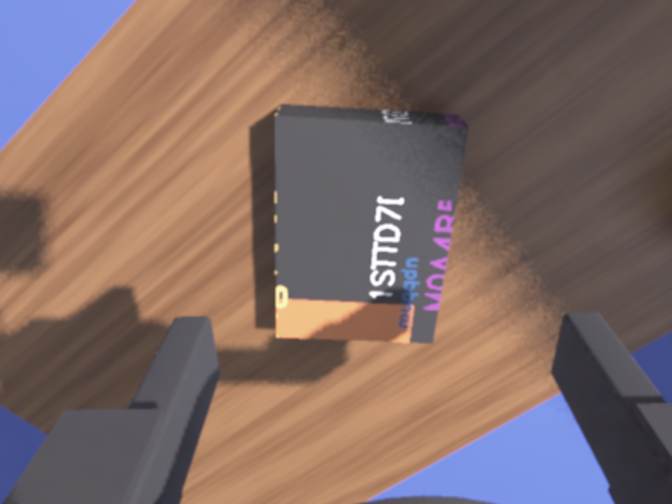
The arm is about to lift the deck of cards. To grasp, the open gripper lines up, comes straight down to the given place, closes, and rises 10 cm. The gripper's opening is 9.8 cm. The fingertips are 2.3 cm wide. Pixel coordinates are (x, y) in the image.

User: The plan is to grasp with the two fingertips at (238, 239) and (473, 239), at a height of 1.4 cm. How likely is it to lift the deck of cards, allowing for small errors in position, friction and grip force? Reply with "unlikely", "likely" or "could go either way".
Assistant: likely
